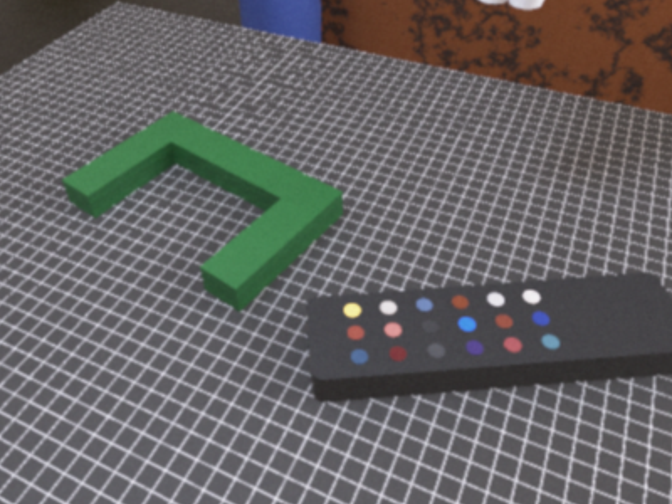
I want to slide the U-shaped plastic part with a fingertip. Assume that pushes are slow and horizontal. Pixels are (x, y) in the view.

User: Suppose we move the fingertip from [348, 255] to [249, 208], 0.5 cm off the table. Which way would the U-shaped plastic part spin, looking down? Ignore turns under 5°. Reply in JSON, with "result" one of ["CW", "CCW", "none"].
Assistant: {"result": "none"}

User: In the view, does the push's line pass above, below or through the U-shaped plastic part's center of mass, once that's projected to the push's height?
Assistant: Through it

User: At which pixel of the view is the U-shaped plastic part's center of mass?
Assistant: [214, 187]

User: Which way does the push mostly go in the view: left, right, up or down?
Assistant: left
